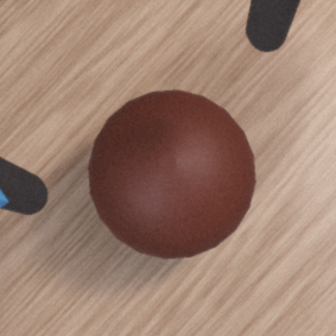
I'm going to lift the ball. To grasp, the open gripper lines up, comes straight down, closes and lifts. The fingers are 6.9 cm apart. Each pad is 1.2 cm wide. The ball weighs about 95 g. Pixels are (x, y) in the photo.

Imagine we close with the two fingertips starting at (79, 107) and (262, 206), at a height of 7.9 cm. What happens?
The fingers miss it, and close on air.
